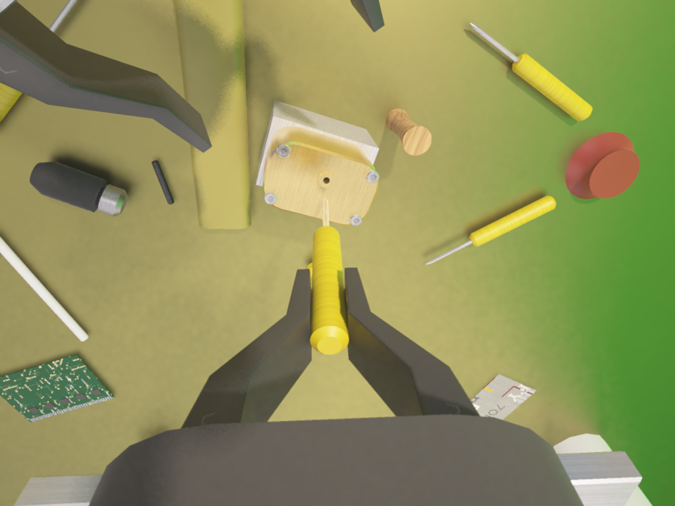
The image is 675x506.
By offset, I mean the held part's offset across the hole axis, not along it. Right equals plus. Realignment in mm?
3 mm
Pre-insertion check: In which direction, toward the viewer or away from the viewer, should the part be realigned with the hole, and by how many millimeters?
Toward the viewer, 8 mm
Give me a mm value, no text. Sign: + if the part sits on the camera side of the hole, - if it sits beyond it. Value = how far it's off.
-8
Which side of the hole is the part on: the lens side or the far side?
the far side
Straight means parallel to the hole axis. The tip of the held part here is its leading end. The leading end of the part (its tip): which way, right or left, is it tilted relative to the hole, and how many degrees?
Right, 4°
